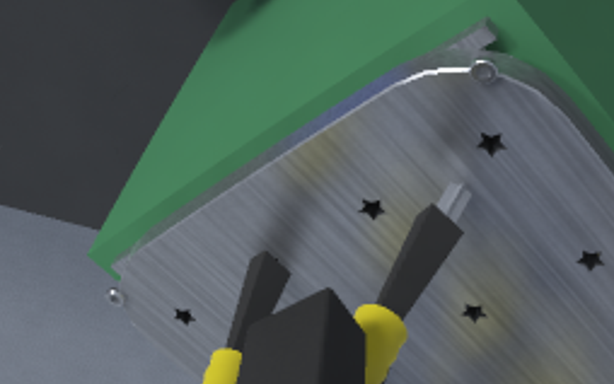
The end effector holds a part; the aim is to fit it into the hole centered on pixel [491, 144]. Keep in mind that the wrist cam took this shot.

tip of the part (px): (460,190)
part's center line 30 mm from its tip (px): (394,303)
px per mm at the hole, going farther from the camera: 4.9
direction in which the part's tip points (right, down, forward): [0.38, -0.70, 0.61]
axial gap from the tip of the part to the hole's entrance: 0 mm
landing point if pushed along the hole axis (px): (460,188)
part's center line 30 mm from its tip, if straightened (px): (433,314)
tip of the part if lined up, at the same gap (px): (490,145)

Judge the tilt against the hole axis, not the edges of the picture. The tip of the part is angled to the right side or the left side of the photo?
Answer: It is angled to the right side.

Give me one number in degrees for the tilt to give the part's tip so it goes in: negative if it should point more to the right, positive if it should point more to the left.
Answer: +12°

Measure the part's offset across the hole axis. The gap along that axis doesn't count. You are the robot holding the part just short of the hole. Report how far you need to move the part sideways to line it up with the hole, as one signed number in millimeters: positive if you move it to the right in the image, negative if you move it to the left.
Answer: +4 mm

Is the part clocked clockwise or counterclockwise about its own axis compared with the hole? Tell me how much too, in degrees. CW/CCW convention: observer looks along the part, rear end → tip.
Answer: Unclear from this view: probably between 6 degrees clockwise and 22 degrees counterclockwise. A closer look or another angle would help.

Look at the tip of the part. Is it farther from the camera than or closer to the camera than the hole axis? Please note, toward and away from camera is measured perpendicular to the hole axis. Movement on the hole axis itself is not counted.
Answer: farther

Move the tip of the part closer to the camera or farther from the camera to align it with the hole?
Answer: closer
